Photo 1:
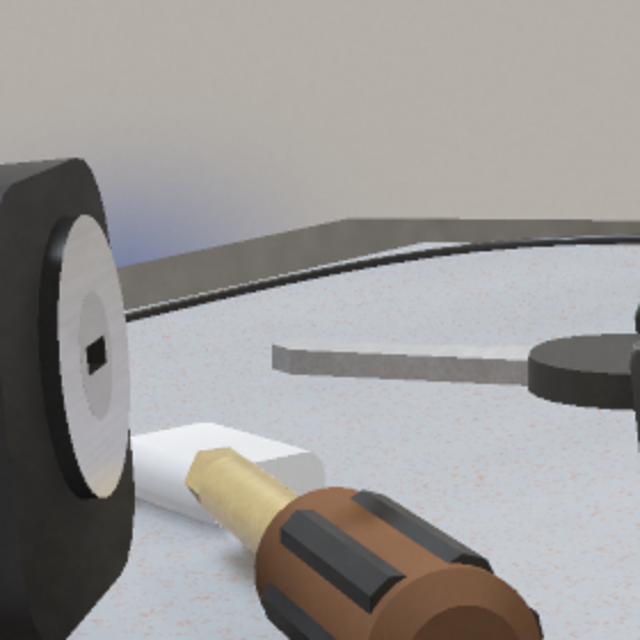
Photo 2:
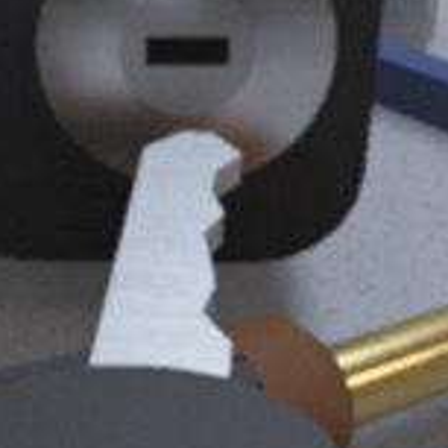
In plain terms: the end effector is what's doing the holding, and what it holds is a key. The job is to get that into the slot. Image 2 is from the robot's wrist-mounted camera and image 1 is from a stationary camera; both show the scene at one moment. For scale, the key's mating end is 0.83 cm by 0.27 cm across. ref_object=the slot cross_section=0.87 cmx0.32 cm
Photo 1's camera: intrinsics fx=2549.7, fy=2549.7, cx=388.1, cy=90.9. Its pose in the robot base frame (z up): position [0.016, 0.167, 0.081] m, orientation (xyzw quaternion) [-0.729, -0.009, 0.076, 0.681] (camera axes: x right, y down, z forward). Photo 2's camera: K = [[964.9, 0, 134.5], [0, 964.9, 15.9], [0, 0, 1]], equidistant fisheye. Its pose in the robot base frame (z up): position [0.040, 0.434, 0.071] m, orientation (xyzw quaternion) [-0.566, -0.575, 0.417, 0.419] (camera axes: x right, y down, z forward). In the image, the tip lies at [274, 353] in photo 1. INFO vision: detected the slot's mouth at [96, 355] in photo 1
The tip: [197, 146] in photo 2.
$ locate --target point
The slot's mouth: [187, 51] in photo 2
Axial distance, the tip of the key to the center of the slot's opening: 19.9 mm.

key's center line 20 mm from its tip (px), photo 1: [453, 362]
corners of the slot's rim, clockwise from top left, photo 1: [85, 347], [103, 334], [106, 362], [88, 376]
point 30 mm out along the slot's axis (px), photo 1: [364, 333]
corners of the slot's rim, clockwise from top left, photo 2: [145, 36], [230, 37], [228, 66], [144, 65]
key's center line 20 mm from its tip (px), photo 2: [173, 298]
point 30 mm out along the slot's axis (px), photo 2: [204, 187]
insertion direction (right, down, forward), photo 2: [0.01, -0.30, 0.95]
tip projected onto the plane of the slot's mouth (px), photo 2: [187, 64]
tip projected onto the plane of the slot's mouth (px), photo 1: [97, 368]
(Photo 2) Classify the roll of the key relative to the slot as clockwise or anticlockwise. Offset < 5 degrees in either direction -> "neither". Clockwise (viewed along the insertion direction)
neither
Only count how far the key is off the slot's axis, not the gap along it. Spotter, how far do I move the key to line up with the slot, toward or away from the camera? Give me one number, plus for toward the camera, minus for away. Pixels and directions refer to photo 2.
+1.4 mm
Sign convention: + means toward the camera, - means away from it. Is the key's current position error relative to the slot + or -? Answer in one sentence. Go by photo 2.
The error is -.
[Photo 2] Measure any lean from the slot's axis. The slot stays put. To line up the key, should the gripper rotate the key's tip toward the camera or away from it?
Rotate the tip 5° away from the camera.
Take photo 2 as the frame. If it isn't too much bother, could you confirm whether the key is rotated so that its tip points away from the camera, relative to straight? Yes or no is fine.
No
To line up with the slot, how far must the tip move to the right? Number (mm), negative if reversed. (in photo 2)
0.2
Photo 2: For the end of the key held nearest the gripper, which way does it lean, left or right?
left
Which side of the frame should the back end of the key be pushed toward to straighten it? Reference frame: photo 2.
Right
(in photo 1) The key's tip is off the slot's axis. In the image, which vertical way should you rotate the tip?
Down
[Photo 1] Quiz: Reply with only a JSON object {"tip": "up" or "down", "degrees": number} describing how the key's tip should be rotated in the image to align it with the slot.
{"tip": "down", "degrees": 7}
